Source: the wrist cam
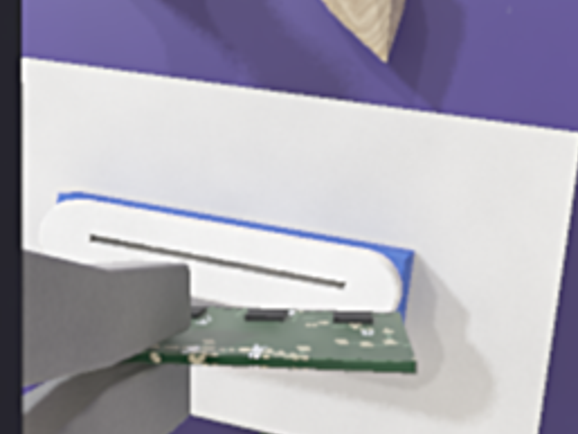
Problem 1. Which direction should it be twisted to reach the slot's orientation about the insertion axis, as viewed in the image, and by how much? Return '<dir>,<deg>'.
clockwise,8.6
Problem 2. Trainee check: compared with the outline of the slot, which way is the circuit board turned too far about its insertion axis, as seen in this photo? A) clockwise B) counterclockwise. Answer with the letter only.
B
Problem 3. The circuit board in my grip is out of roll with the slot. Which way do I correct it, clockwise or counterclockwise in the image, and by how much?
Clockwise, by 8.6°.
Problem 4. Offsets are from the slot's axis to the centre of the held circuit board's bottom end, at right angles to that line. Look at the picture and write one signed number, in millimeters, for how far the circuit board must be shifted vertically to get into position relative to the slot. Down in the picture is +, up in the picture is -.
-1 mm
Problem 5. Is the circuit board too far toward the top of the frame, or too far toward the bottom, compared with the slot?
Too far toward the bottom
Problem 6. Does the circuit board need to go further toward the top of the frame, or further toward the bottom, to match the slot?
Further toward the top
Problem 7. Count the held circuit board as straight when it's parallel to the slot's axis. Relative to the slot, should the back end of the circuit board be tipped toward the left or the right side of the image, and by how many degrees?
Toward the left side, 7.8 degrees
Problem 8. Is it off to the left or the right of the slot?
right
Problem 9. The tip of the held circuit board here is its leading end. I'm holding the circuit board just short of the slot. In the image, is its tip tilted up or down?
Down
